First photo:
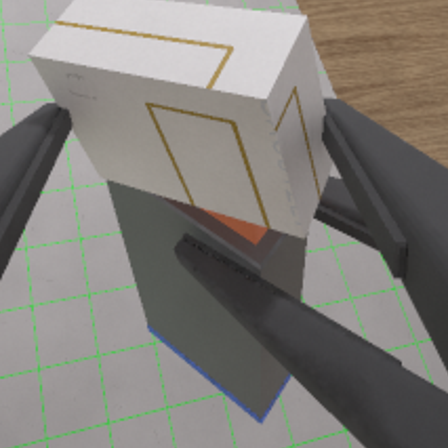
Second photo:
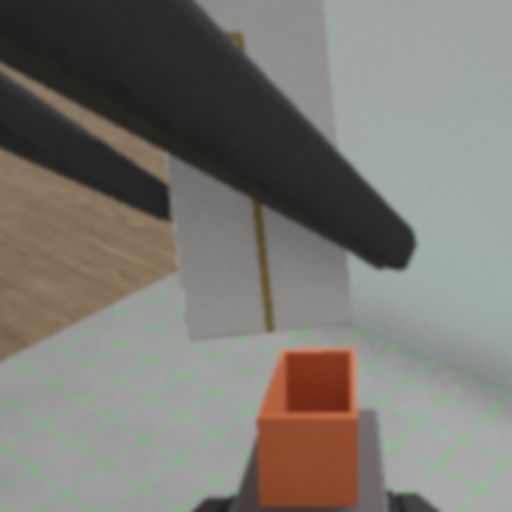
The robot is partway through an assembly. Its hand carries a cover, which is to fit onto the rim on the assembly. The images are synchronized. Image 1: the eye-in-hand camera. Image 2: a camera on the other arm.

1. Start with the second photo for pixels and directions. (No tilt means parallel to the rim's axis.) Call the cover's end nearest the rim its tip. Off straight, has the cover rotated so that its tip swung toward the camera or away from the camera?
Toward the camera
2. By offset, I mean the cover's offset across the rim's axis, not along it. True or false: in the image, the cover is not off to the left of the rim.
False
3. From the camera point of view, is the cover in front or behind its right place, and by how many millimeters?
In front, 8.2 mm
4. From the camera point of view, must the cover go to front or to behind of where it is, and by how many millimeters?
To behind, 8.2 mm
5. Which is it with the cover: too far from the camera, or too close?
Too close to the camera, 8.2 mm.
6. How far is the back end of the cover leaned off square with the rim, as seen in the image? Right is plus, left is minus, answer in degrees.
-4°
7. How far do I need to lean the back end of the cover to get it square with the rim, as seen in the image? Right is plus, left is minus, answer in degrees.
4°
